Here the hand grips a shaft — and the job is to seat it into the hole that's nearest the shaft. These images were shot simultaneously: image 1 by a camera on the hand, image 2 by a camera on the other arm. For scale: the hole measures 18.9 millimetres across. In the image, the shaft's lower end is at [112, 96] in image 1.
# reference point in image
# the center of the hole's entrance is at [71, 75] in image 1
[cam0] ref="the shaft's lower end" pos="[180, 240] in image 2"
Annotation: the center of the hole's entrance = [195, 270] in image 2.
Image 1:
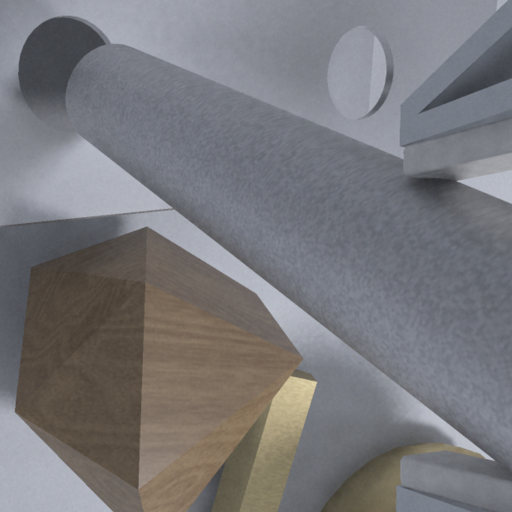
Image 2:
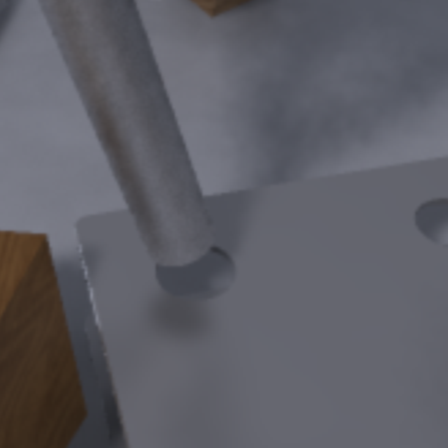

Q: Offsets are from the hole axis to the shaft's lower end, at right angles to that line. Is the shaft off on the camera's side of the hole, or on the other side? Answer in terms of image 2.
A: the camera's side
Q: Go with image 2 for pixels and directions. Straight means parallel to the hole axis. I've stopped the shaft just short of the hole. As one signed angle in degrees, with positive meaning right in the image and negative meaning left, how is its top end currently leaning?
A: -15°
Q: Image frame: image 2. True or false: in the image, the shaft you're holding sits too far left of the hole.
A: True
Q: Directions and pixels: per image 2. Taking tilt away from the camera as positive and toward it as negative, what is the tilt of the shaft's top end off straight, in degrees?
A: -2°
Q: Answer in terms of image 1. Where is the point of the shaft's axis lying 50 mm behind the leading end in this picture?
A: [312, 214]
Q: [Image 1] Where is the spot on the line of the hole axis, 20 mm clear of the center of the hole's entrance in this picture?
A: [123, 64]
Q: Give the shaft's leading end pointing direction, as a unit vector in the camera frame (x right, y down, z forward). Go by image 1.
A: [-0.39, -0.50, 0.78]
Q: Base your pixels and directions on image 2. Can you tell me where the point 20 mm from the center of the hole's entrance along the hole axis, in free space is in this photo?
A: [197, 206]
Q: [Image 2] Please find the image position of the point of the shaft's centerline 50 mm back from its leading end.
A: [107, 53]
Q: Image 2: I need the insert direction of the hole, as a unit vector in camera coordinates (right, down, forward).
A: [-0.04, 0.76, 0.65]
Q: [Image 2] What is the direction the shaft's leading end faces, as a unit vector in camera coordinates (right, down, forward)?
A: [0.22, 0.71, 0.67]
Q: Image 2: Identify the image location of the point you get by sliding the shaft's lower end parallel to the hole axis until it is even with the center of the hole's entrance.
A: [180, 279]
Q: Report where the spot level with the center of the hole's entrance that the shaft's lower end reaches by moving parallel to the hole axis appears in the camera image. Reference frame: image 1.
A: [81, 100]
